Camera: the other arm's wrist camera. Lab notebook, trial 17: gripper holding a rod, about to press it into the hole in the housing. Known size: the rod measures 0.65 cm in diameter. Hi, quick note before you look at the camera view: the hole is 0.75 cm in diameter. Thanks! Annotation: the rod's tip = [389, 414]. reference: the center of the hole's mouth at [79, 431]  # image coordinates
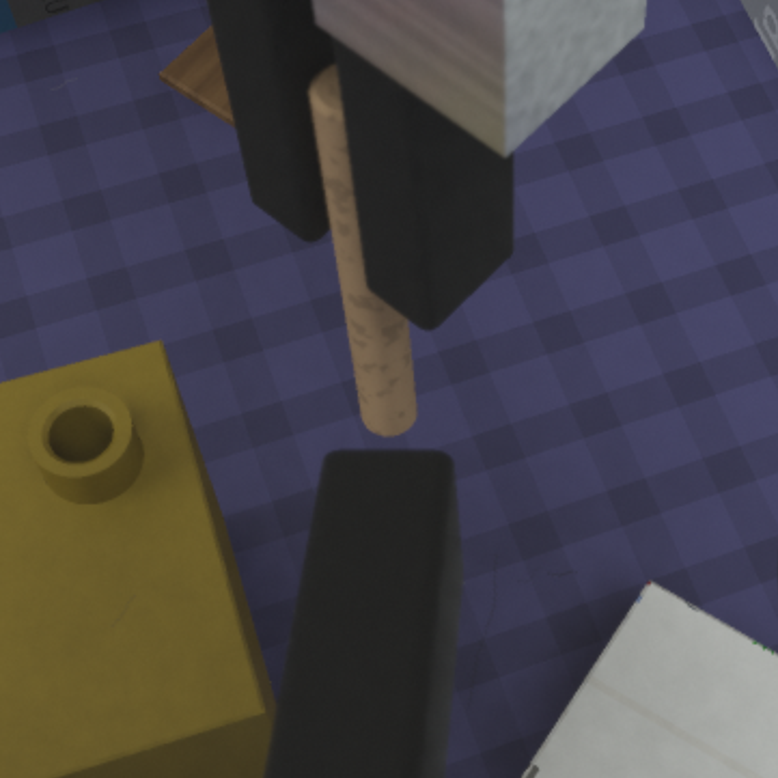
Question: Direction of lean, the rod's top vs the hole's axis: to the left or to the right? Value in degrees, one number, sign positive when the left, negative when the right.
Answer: 0
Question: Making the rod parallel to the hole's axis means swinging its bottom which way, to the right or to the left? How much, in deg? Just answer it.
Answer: 0 degrees
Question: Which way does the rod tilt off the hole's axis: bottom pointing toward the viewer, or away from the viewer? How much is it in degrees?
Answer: 0 degrees
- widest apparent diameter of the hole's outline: 67 px
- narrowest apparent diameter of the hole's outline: 55 px
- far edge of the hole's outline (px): [73, 404]
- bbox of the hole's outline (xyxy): [47, 403, 112, 460]
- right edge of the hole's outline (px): [111, 422]
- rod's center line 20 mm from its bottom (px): [377, 325]
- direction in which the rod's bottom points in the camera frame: [-0.06, 0.46, 0.89]
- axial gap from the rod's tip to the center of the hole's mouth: 2.8 mm
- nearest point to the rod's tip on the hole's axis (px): [74, 420]
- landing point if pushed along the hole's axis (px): [390, 425]
